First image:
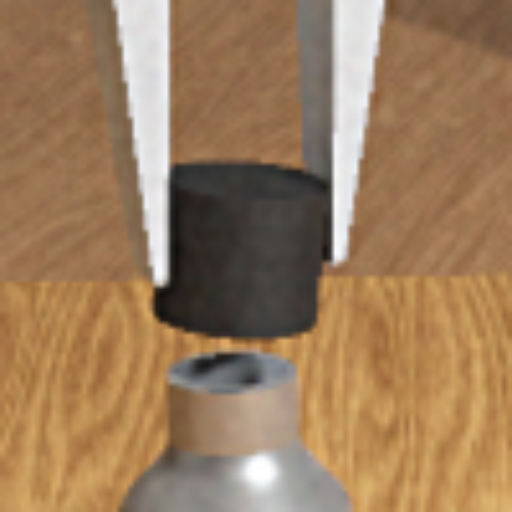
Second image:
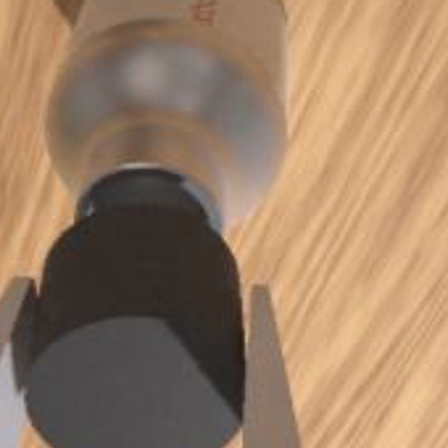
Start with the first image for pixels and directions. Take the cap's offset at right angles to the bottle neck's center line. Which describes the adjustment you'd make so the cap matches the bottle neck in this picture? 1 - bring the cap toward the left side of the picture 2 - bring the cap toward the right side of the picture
1

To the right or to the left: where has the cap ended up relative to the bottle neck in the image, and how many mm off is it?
To the right, 0.8 mm

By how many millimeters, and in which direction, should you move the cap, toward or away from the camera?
2.7 mm away from the camera

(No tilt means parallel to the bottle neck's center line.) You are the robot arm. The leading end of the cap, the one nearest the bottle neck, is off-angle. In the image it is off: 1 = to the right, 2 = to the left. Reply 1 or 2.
2
